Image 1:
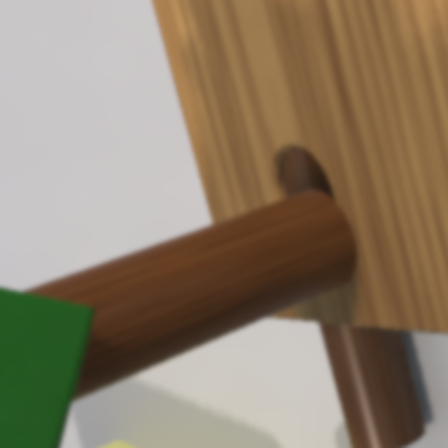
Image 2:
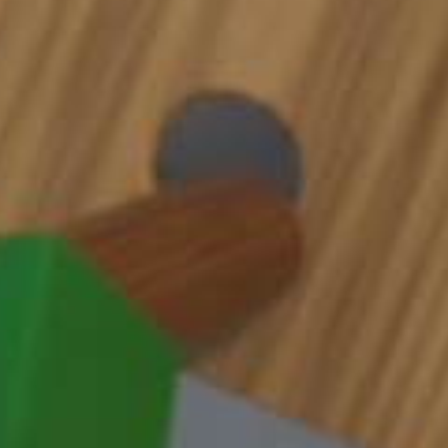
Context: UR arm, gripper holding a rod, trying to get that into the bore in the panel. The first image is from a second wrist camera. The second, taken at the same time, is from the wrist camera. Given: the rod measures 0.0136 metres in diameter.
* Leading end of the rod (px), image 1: x=324, y=238
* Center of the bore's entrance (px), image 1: x=303, y=197
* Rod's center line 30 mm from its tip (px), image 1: x=109, y=322
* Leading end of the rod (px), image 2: x=229, y=244
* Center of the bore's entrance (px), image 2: x=220, y=171
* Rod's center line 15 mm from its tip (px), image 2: x=148, y=281
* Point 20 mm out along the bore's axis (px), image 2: x=103, y=205
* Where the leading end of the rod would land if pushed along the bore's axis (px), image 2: x=231, y=243
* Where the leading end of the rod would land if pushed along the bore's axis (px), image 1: x=327, y=237
